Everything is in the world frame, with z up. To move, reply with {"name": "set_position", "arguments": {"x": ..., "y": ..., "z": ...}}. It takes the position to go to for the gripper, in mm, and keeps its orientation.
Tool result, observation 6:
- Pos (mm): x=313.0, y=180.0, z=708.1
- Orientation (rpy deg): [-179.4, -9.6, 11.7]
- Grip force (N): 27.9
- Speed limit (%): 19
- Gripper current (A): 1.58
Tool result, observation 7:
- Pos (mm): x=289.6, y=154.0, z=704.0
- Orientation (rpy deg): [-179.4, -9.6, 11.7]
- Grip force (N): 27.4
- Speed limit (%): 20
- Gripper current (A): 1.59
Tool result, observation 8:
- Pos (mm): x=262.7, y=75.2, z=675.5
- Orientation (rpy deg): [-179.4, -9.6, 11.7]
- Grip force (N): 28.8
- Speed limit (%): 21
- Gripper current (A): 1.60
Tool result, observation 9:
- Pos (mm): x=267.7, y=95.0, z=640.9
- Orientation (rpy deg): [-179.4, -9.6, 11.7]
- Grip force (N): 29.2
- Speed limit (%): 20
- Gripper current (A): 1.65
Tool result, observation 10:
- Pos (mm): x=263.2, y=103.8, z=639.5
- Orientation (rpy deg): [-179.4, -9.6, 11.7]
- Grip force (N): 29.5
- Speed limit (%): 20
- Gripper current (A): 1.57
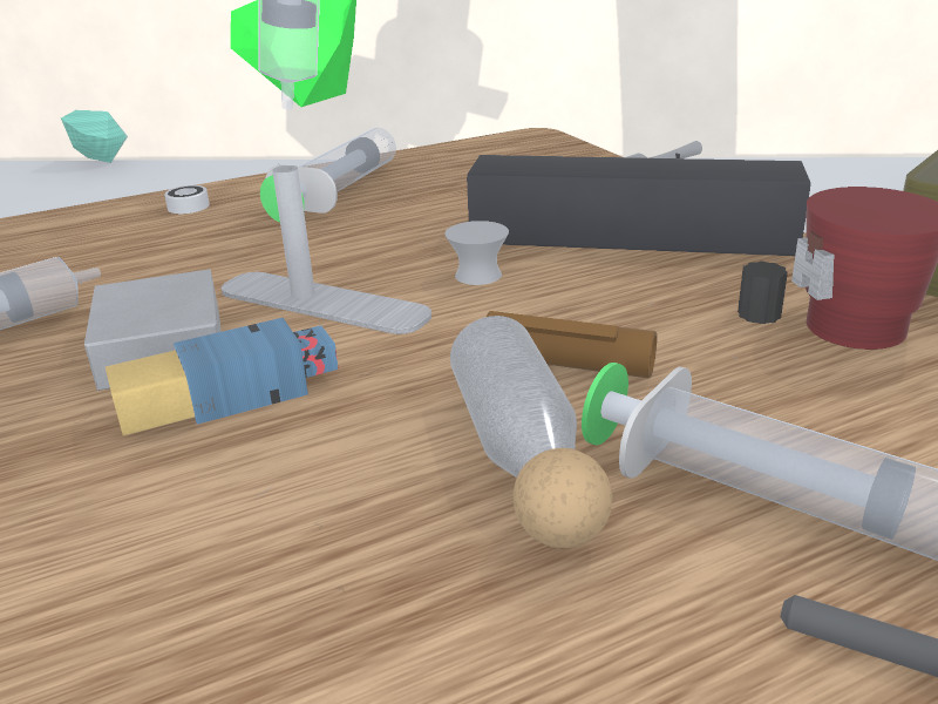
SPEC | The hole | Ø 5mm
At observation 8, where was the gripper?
x=262.7, y=75.2, z=675.5
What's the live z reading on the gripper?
639.5 mm
